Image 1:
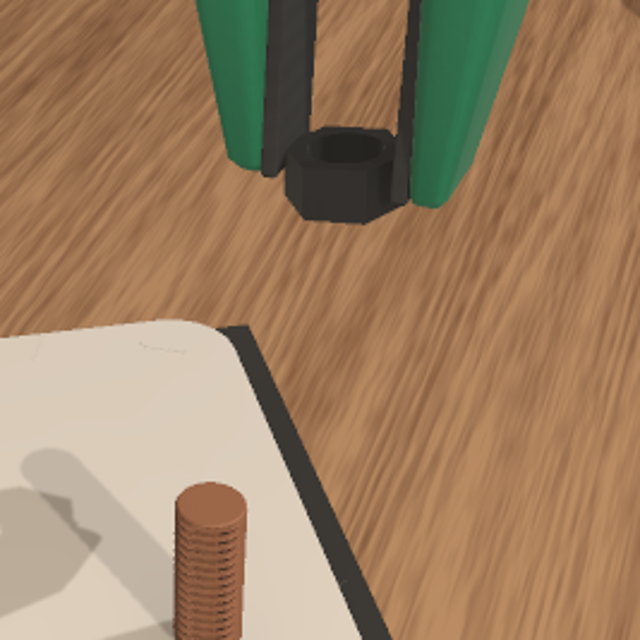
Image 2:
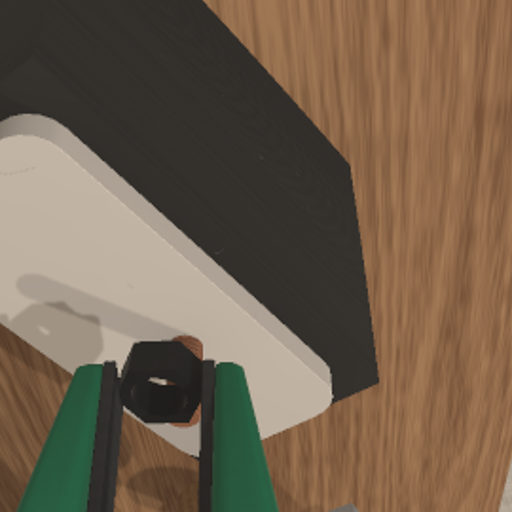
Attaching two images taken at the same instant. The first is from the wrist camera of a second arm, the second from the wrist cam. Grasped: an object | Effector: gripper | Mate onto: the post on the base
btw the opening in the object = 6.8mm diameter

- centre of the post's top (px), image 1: (211, 503)
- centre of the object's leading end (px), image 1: (345, 201)
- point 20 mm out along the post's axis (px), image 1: (217, 297)
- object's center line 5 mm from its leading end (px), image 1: (345, 149)
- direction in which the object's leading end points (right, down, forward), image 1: [0.09, 0.87, 0.49]
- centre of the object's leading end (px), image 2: (164, 366)
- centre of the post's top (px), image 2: (182, 417)
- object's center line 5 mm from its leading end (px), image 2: (158, 397)
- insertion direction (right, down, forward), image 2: [0.01, -0.75, 0.66]
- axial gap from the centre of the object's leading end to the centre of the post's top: 13.3 mm
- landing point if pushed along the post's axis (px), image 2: (170, 289)
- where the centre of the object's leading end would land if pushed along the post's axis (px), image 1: (335, 325)
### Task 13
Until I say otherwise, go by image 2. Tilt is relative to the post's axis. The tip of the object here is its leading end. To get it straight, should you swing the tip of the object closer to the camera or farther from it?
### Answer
closer
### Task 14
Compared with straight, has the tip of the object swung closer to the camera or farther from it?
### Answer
farther
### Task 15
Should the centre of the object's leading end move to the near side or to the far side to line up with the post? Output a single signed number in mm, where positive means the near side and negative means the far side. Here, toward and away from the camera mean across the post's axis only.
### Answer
-28.6
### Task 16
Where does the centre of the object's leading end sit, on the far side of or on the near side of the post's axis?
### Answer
near side
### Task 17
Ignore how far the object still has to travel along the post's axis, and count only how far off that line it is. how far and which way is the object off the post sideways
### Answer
2.8 mm left
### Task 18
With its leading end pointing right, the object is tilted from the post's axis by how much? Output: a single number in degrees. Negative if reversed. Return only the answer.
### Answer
6
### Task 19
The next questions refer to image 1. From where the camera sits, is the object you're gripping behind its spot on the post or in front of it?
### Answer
Behind
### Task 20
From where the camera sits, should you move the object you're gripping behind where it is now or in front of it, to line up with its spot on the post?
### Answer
In front
